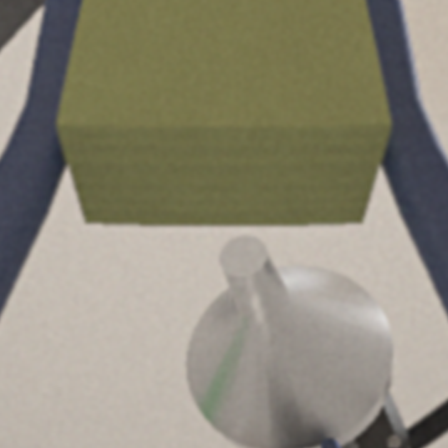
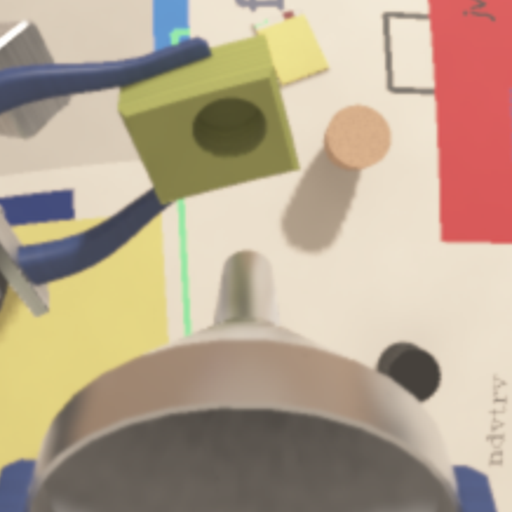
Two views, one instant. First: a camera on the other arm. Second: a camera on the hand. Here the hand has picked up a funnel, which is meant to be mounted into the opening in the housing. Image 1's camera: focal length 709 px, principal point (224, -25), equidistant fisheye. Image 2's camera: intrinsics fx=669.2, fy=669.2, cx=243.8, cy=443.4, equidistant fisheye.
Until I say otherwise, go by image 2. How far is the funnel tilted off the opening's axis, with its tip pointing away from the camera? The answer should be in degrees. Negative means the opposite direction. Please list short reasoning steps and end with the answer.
Tip at (247, 271)
50 mm back along its center line: (244, 453)
If it were straight, that would be at (272, 490)
The difference has a component of 32.3 px towards the camera
At about 2.93 px/mm, that's 32.3 / 2.93 = 11.0 mm
Its rear end leans asin(11.0 / 50) = 13° that way, so its tip points away from the camera
=> 13
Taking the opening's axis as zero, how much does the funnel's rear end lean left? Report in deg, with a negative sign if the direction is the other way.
4
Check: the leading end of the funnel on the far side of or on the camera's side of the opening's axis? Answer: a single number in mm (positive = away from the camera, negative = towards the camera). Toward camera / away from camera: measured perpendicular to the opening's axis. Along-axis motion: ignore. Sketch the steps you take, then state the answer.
Image 2: tip at (247, 271), opening at (229, 128)
Image 1: tip at (243, 255), opening at (244, 83)
Let g be the gap along the axis, d the offset away from image 2's camera, and s the offset to the right in image 2
s ≈ 0.1 mm
In image 2 it looks 29.8 mm out along the axis: 0.54 g + 0.84 d = 29.8
In image 1 it looks 0.9 mm across the axis (right is positive): -0.98 d - 0.21 s = 0.9
Solving: g = 56.6 mm, d = -0.9 mm
=> -0.9
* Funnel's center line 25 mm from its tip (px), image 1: (264, 304)
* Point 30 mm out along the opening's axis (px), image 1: (241, 191)
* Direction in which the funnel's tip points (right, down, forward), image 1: [-0.23, -0.77, -0.59]
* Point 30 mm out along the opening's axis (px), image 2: (237, 197)
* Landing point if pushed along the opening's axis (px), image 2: (229, 125)
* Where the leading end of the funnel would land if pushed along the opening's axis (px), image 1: (250, 81)
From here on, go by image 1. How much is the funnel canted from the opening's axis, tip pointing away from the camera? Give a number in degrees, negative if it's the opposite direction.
1
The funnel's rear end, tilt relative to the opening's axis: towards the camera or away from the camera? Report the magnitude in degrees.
1° towards
